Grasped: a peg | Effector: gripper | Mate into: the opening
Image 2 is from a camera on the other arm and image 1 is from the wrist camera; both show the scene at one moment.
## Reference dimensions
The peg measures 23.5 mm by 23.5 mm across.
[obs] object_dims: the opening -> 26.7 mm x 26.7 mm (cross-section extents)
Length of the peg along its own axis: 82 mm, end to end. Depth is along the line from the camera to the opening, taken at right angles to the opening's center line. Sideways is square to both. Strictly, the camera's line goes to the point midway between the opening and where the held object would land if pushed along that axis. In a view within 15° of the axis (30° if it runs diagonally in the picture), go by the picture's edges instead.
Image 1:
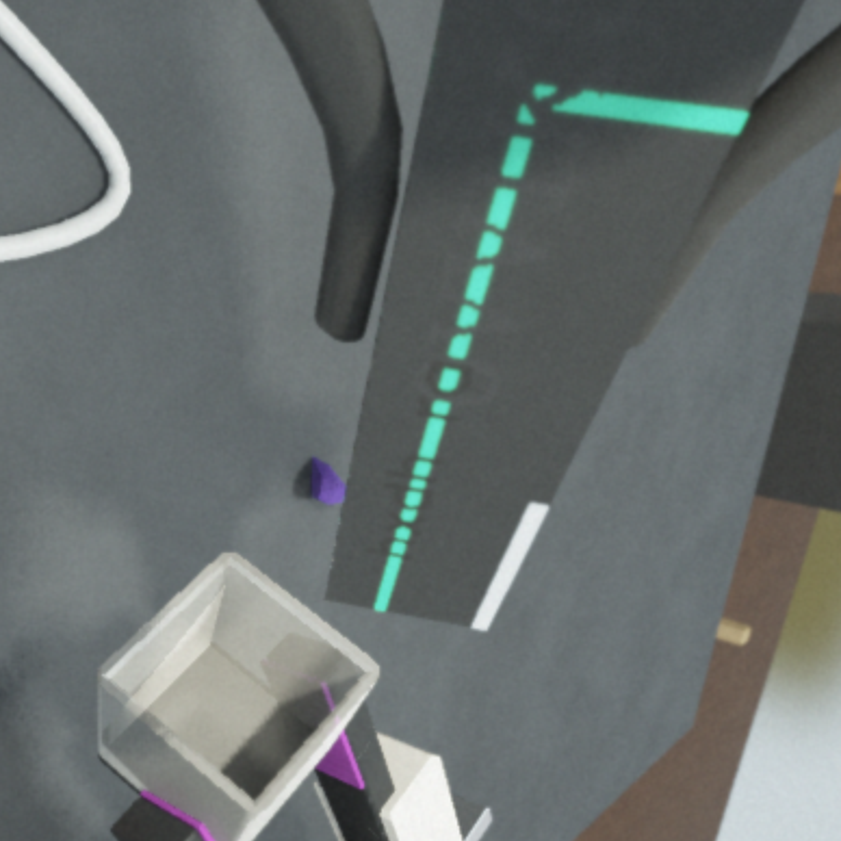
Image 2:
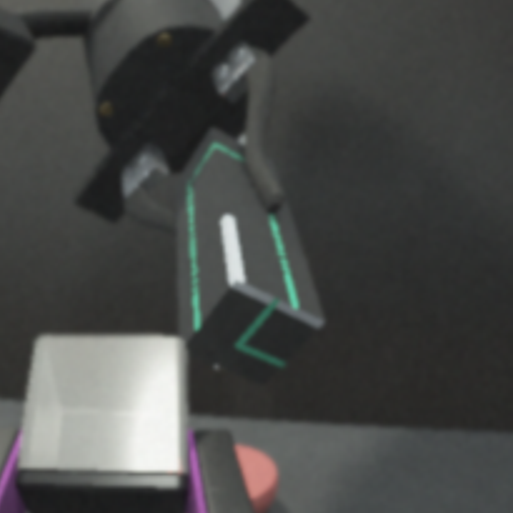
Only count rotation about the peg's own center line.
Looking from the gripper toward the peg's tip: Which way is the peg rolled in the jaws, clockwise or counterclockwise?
Clockwise

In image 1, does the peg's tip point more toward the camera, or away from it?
Away

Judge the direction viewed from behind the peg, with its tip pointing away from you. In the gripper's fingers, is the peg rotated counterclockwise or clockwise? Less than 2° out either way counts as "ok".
Clockwise

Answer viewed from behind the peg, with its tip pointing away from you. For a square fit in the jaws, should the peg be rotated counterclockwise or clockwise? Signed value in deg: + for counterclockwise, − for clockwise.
11

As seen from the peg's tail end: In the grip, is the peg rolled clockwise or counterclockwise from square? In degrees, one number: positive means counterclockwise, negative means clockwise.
-11
